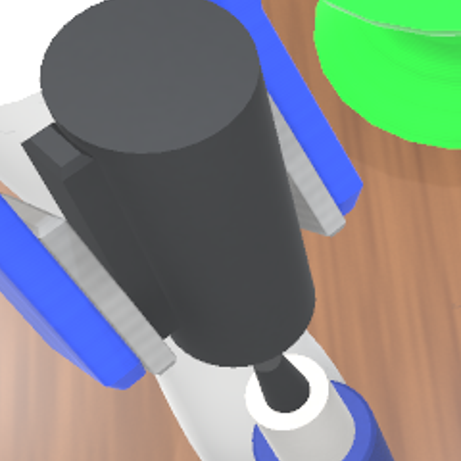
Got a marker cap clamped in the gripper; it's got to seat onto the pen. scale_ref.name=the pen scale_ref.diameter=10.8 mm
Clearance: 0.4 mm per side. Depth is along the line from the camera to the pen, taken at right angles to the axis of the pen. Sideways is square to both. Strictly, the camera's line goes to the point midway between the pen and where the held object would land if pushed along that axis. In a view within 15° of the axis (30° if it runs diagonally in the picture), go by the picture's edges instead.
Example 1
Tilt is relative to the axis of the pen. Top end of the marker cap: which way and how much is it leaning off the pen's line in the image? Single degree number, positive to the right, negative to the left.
5.5°
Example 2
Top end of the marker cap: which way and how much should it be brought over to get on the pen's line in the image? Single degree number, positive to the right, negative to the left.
-5.5°
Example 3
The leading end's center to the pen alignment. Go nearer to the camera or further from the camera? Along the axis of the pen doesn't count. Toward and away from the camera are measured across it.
further
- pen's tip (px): (266, 358)
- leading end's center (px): (239, 302)
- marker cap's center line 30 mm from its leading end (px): (151, 69)
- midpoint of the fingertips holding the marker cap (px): (220, 282)
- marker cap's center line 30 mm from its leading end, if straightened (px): (105, 80)
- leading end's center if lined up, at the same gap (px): (213, 273)
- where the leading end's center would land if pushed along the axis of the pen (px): (289, 383)
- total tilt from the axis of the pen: 5.7°
